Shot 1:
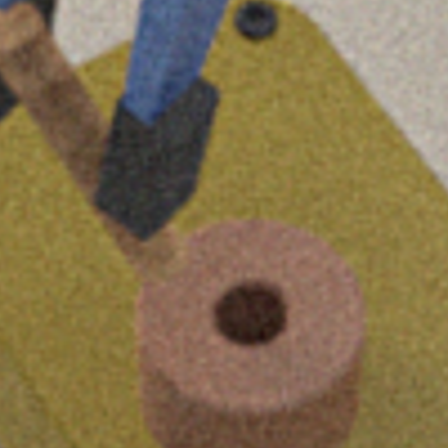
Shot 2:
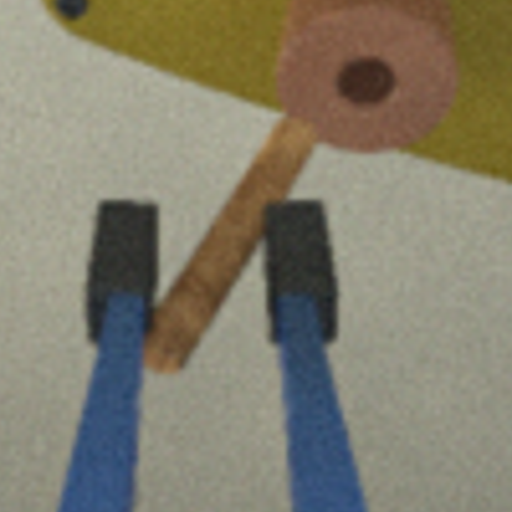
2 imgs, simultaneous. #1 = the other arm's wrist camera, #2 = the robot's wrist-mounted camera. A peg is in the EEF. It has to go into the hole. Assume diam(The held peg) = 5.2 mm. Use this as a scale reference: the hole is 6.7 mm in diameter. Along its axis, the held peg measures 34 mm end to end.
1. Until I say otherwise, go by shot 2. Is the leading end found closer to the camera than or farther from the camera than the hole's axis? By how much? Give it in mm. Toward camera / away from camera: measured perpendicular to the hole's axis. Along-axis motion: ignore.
farther, 3.5 mm
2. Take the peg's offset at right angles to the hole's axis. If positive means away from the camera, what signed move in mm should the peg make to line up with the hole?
-3.5 mm
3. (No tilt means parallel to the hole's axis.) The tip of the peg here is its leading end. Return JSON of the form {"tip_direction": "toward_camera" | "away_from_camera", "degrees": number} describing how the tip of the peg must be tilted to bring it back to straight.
{"tip_direction": "away_from_camera", "degrees": 11}
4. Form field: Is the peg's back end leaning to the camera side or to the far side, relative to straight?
The back end leans 11° to the far side.
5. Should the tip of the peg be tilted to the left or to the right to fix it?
The tip should be tilted to the left.
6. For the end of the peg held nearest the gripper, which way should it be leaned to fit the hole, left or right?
right
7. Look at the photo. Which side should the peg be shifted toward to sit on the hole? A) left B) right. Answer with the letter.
B
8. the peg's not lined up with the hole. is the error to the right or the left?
to the left
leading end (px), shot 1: (161, 260)
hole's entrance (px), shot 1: (250, 312)
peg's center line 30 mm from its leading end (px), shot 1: (28, 57)
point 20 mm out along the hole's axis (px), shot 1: (252, 188)
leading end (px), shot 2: (297, 132)
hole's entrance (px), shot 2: (367, 84)
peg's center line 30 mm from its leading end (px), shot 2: (176, 327)
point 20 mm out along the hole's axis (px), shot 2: (363, 188)
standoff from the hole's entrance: 5.6 mm
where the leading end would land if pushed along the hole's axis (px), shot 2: (300, 105)
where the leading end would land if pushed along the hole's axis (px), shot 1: (163, 293)
